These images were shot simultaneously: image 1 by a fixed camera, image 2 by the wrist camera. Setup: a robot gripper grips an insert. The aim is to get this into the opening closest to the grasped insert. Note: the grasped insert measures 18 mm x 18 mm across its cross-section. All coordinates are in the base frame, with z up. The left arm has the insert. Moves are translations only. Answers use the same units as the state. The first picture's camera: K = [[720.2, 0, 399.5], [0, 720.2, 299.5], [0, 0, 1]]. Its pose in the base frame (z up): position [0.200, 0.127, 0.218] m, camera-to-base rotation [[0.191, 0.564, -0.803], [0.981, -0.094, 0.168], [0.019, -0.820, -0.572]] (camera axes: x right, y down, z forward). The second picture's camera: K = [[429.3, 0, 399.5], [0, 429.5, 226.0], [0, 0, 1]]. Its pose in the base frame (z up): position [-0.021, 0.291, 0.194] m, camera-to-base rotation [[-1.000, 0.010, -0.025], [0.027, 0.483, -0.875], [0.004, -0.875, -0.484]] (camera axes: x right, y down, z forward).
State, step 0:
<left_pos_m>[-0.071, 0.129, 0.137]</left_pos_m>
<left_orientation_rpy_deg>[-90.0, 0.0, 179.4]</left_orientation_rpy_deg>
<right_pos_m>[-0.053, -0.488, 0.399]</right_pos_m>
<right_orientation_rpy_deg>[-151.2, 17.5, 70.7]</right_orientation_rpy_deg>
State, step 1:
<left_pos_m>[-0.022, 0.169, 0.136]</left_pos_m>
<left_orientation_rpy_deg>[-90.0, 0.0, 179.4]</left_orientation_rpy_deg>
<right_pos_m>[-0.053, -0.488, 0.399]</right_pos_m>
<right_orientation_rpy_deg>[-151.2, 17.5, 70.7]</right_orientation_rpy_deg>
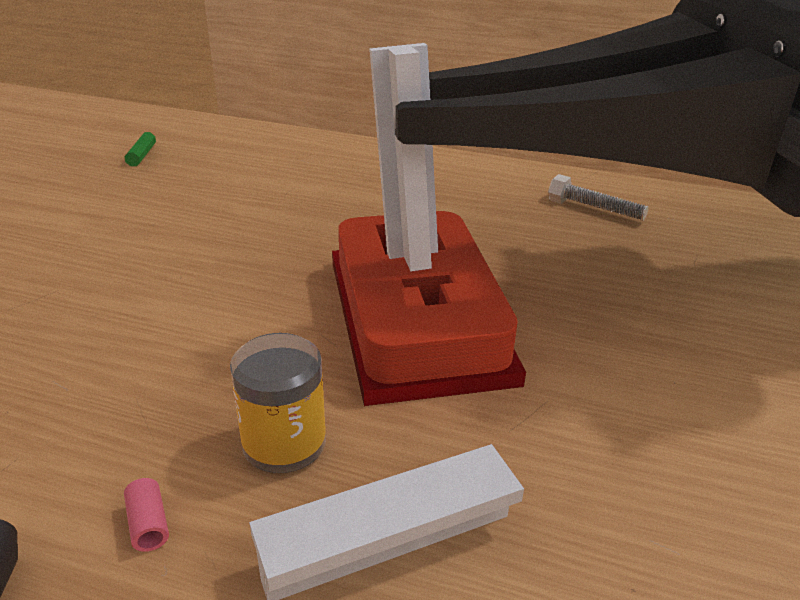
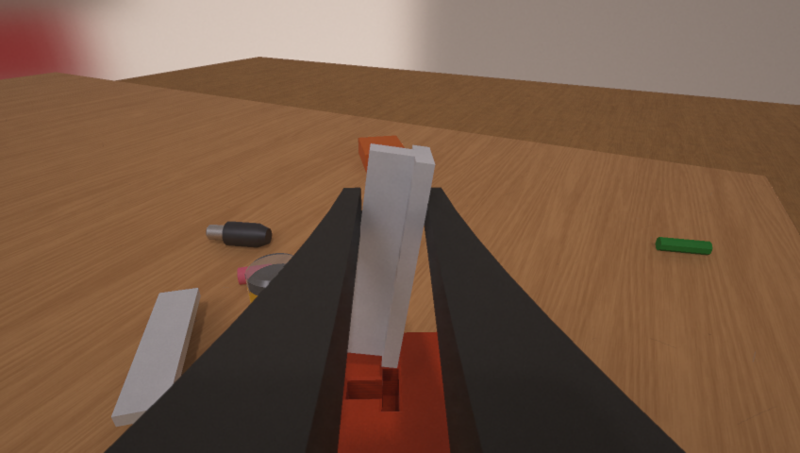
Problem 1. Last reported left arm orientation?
[-90.0, 0.0, 179.4]
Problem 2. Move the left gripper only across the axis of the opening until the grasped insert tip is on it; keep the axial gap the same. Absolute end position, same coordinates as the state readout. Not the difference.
[-0.022, 0.175, 0.136]
